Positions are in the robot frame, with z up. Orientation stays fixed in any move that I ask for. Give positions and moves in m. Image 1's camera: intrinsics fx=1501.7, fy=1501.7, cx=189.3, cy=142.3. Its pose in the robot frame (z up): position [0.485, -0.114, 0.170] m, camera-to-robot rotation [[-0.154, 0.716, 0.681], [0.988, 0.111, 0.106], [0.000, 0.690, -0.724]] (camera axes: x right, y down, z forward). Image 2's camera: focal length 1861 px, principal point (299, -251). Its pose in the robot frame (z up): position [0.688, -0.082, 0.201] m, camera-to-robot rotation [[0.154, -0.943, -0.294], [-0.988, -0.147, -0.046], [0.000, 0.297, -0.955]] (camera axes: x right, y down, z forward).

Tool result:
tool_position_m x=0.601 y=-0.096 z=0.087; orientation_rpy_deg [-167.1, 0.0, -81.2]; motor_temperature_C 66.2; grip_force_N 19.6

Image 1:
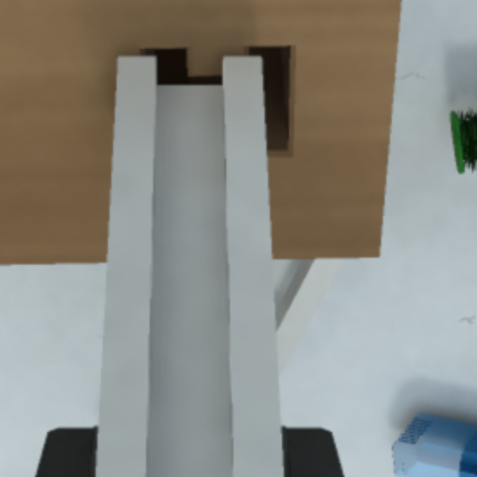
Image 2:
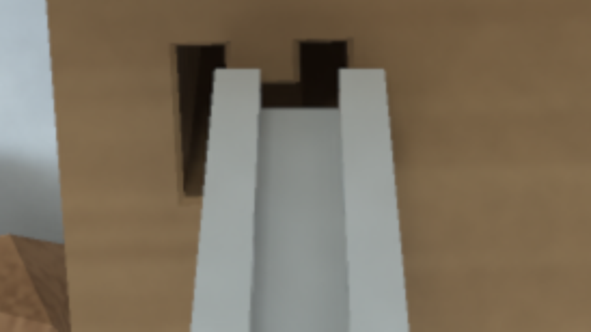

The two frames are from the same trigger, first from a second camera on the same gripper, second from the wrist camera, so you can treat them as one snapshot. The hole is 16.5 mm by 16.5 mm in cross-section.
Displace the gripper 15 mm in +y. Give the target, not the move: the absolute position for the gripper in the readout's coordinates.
x=0.601 y=-0.081 z=0.087
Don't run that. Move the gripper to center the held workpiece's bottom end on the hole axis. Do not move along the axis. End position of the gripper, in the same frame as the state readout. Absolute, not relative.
x=0.602 y=-0.092 z=0.087
